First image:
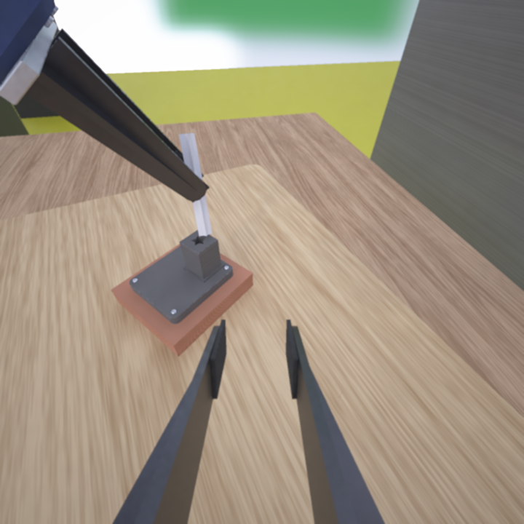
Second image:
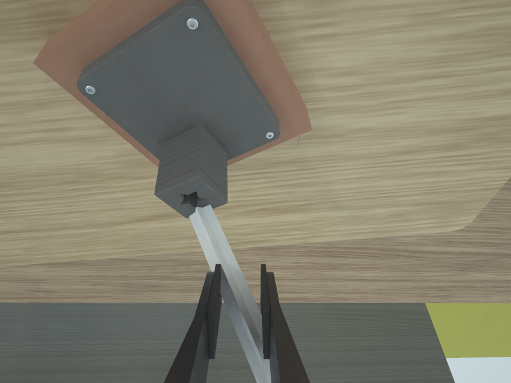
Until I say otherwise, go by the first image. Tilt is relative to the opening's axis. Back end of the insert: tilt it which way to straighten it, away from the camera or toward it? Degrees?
Toward the camera, 22°

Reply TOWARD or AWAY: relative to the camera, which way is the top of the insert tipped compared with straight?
AWAY

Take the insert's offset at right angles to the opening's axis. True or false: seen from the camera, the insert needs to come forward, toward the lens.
True

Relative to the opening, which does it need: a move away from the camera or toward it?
toward

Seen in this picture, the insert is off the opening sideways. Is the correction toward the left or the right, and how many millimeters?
Toward the left, 6 mm
